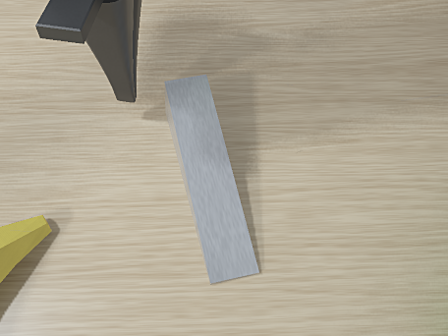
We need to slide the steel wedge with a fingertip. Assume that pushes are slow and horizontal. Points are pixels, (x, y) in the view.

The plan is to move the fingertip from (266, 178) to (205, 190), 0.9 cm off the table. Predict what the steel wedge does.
It slides, and turns clockwise by about 20° (seen from above).
